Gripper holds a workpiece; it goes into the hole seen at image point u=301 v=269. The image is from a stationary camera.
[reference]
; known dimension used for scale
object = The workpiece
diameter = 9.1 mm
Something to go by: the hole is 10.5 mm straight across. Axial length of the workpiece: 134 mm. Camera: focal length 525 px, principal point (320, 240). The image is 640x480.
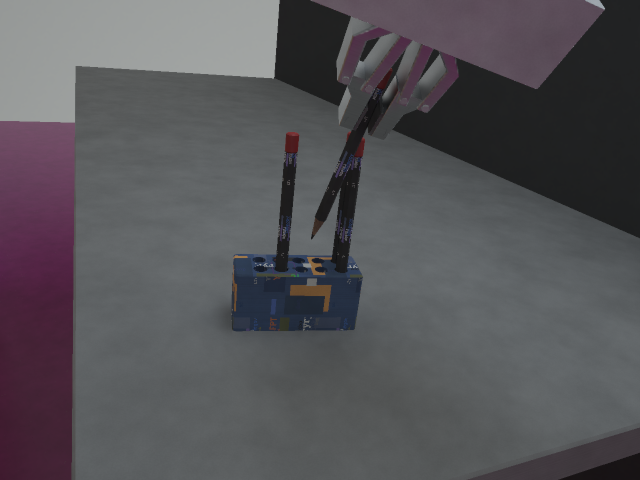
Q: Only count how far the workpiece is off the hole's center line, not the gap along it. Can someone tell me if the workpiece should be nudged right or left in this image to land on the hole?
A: It should be nudged left.
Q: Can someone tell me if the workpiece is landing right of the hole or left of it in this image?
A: It's landing right of it.
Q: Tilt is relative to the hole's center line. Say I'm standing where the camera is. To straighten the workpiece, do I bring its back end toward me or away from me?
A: Away
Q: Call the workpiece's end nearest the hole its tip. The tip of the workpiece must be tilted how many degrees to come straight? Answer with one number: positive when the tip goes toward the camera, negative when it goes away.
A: +8°
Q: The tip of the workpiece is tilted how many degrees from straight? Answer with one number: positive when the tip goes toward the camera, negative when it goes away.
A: -8°
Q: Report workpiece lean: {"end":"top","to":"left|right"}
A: {"end":"top","to":"right"}
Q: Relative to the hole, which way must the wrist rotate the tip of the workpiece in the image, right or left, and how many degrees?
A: Right, 15 degrees
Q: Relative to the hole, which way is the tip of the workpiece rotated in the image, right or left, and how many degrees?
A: Left, 15 degrees
